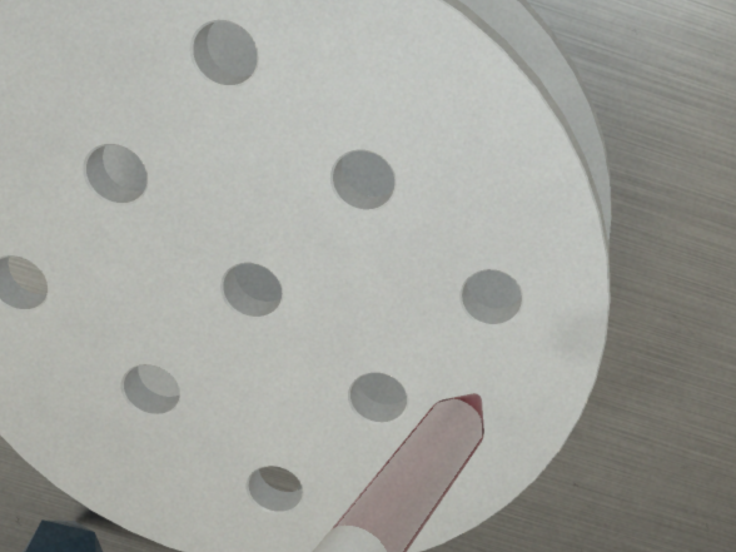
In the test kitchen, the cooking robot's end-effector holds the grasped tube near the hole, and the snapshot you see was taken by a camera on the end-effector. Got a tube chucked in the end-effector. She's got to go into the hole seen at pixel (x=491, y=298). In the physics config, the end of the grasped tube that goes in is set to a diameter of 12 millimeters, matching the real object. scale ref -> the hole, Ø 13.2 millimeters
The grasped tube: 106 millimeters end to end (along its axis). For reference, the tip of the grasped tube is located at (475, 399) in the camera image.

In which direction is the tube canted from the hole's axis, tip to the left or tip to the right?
right
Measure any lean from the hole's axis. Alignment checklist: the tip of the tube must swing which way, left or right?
left
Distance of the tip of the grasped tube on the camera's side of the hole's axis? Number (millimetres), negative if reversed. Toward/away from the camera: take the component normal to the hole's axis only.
-13.3
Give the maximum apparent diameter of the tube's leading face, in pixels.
15 px
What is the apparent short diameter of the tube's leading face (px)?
12 px
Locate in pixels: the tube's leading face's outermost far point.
(473, 405)
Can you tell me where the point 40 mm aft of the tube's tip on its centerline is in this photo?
(390, 513)
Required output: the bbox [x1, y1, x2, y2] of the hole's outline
[461, 271, 521, 325]
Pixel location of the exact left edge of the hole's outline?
(462, 291)
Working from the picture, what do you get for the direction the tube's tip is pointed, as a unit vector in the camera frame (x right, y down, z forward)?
[0.28, -0.29, 0.91]
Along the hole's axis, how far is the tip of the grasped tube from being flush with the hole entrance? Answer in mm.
19.5 mm
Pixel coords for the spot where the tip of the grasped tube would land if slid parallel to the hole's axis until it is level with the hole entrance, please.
(486, 351)
